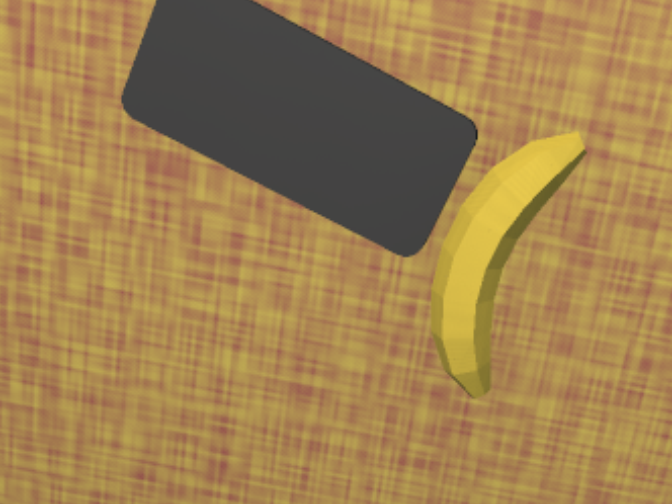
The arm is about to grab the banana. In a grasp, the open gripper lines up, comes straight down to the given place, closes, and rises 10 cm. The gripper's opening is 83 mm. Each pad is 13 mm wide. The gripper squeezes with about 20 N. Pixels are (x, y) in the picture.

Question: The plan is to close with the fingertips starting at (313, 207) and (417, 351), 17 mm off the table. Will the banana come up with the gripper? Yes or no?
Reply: No
